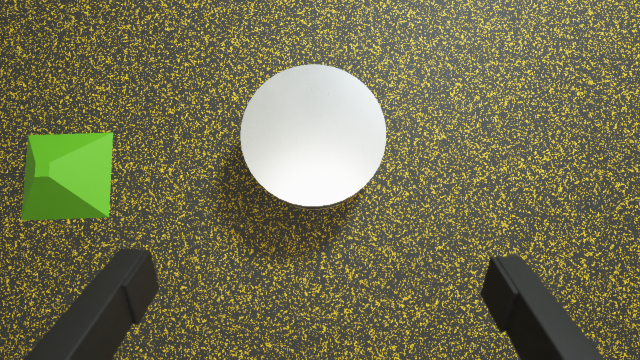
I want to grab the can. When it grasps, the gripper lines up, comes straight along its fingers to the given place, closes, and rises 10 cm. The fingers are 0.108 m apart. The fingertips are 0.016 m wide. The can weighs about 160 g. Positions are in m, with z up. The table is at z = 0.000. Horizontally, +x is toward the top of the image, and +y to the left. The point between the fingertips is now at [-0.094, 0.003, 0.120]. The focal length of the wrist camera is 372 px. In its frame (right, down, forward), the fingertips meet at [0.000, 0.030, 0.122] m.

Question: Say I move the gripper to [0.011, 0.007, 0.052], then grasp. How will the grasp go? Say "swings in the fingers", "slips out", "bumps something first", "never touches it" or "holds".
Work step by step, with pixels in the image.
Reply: Open fingertips: [215, 62] and [411, 66]
Their height above the table: 0.052 m
Way in: clear.
Between the pads: nothing. They close 0.015 m short of it.
Answer: never touches it

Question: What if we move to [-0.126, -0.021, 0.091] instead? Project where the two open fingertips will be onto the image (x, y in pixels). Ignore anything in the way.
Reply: [242, 343] and [517, 349]

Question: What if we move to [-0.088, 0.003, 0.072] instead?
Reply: [202, 244] and [438, 249]

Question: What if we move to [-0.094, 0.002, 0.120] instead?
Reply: [157, 269] and [486, 275]

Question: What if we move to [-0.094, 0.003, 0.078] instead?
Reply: [197, 260] and [443, 265]

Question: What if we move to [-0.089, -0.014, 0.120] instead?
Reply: [208, 252] and [535, 259]

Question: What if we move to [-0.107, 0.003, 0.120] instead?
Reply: [152, 310] and [487, 317]

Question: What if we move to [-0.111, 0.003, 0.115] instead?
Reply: [159, 318] and [481, 324]
